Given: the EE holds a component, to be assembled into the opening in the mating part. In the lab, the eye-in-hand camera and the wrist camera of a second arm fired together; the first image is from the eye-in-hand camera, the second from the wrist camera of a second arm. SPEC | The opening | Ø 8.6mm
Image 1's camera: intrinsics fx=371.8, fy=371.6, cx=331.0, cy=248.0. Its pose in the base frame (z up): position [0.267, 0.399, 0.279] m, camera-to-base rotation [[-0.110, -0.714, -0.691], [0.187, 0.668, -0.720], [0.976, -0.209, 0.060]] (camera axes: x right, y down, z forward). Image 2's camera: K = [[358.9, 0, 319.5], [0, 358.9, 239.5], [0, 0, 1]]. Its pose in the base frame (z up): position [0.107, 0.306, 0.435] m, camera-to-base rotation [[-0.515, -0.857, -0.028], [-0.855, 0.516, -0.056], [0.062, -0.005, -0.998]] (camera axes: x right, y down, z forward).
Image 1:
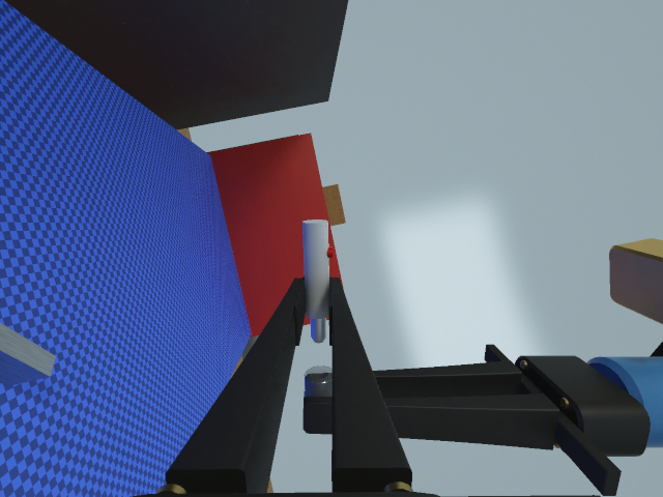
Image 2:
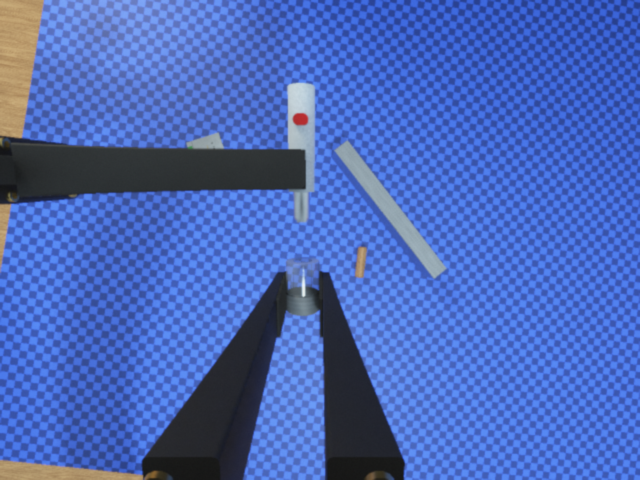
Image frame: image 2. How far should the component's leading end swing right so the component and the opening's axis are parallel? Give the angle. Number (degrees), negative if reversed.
0
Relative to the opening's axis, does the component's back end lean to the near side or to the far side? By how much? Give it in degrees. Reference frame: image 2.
0 deg
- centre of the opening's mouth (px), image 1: (320, 373)
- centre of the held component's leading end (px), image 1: (318, 340)
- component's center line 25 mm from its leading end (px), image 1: (317, 290)
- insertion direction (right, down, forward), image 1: [0.02, 0.98, 0.22]
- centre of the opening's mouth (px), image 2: (302, 260)
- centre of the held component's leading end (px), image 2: (301, 221)
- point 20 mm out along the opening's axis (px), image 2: (302, 216)
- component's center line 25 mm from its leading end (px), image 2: (301, 165)
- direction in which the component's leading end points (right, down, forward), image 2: [0.00, 0.99, 0.16]
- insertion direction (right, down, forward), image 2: [0.00, 0.99, 0.17]
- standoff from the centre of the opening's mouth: 17.7 mm
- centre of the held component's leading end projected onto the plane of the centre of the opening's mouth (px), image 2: (302, 260)
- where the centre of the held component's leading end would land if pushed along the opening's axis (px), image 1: (319, 374)
